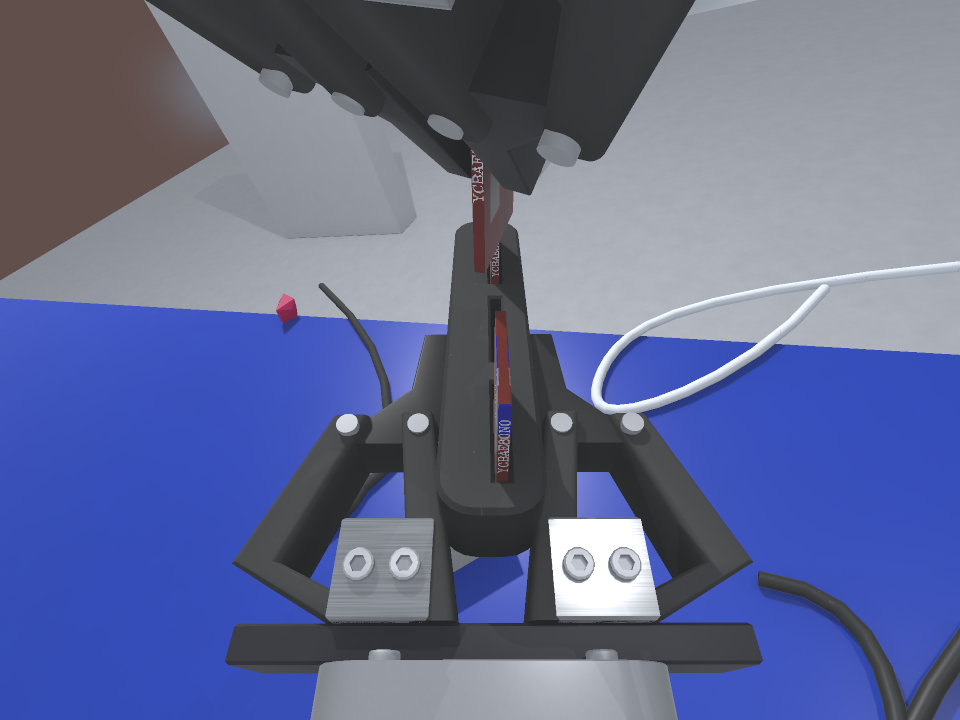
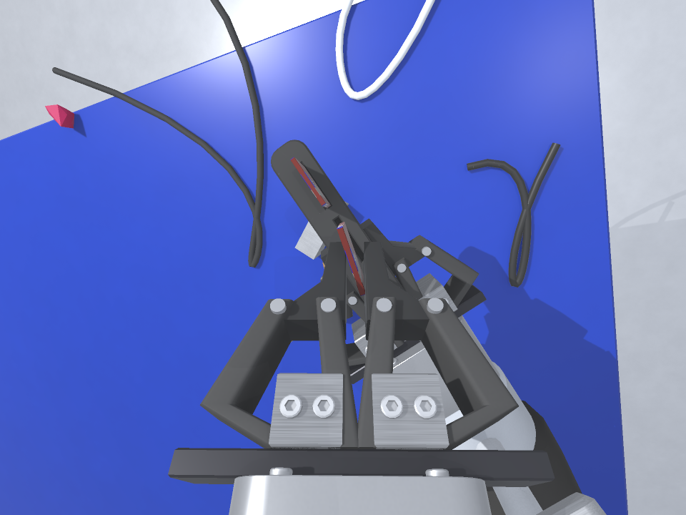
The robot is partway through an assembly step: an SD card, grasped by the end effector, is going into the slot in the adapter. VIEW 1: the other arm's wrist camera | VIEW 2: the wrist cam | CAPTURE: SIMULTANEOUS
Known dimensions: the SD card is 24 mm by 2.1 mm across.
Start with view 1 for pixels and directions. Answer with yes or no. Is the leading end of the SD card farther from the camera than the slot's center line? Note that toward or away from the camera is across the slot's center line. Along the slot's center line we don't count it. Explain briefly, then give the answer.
Leading end at (495, 240), slot at (496, 326)
Gap along the axis ≈ 24.7 mm
Pushed straight in, it lands at (494, 333)
Its miss has a component of 7.7 px closer to the camera
Scale that way ≈ 2.59 px/mm
Offset = 7.7 / 2.59 = 3.0 mm
Final answer: No

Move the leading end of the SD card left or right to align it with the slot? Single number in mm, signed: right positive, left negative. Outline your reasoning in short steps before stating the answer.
Leading end at (495, 240), slot at (496, 326)
Gap along the axis ≈ 24.7 mm
Pushed straight in, it lands at (494, 333)
Its miss has a component of 2.5 px left
Scale that way ≈ 4.13 px/mm
Offset = 2.5 / 4.13 = 0.6 mm
Final answer: +0.6

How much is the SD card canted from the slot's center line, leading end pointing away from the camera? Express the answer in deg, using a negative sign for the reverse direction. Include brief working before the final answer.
Leading end at (495, 240)
10 mm back along its center line: (495, 194)
If it were straight, that would be at (495, 193)
The difference has a component of 1.1 px closer to the camera
At about 2.2 px/mm, that's 1.1 / 2.2 = 0.5 mm
Its tail end leans asin(0.5 / 10) = 3° that way, so its leading end points farther from the camera
Final answer: +3

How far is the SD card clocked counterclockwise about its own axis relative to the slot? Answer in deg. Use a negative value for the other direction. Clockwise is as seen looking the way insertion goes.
-15

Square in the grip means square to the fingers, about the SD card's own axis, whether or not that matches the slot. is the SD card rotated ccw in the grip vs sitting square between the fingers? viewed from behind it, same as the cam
yes

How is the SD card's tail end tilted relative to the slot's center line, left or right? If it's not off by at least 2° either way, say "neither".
neither
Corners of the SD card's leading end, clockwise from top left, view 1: (503, 212), (512, 213), (485, 274), (474, 272)
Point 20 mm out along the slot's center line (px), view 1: (497, 253)
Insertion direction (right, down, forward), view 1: [0.01, 0.74, 0.67]
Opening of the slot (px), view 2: (350, 239)
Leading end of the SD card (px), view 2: (351, 249)
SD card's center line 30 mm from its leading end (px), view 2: (351, 261)
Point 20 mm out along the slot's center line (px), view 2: (349, 242)
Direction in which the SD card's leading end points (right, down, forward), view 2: [0.02, -0.15, 0.99]
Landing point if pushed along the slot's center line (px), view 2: (352, 245)

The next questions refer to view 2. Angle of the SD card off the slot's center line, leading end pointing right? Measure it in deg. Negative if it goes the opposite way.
-1

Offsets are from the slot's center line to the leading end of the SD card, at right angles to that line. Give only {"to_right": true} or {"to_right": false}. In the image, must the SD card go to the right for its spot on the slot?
{"to_right": false}

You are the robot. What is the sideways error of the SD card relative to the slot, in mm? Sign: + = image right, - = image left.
+1.1 mm
